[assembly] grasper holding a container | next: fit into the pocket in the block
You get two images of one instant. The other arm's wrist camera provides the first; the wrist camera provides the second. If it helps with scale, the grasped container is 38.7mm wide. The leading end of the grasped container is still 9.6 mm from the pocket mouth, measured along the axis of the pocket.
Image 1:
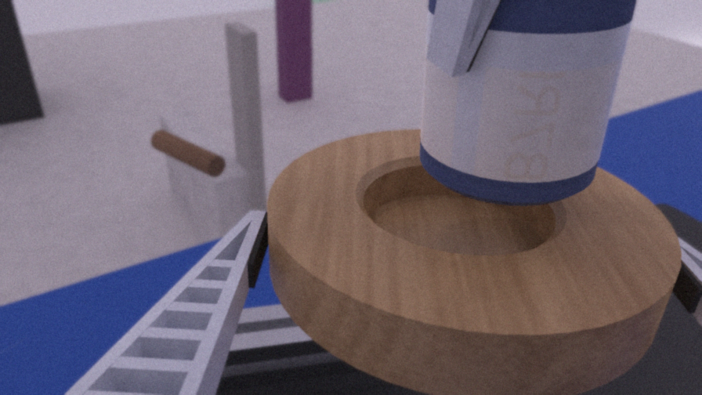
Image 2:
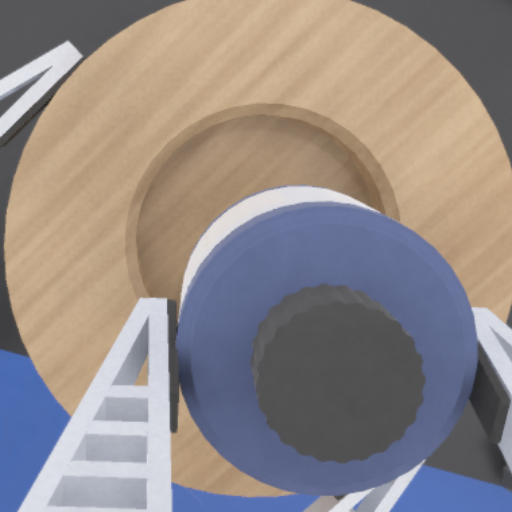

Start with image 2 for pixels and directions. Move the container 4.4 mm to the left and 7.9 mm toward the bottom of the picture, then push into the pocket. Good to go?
No. That move goes the wrong way. Tilt the container's rear end 3° to the right, pivoting on its leading end. Shift the container 4.4 mm to the left and 7.9 mm toward the top of the picture. Then push it straight in.

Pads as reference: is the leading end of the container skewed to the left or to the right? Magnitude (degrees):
right, 3°

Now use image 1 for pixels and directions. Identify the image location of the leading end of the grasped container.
[503, 166]

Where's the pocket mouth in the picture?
[458, 197]

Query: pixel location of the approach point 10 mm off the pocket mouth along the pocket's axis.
[464, 159]

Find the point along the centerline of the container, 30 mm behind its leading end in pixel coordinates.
[522, 35]

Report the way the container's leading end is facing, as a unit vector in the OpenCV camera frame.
[0.01, 0.86, 0.51]

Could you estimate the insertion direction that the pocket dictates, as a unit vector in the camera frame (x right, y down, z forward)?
[-0.04, 0.88, 0.47]

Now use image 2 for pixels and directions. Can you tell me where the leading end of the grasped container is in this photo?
[294, 296]

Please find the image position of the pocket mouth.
[262, 243]

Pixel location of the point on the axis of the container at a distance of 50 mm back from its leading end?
[333, 370]

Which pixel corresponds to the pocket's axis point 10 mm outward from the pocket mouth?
[269, 250]

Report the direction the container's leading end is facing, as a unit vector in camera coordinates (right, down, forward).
[0.09, -0.16, 0.98]

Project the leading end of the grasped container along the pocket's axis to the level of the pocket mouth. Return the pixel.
[286, 286]

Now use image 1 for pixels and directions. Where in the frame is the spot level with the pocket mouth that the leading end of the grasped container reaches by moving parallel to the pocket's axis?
[496, 203]

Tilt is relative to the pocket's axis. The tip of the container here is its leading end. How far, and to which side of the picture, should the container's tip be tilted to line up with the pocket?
2° to the left
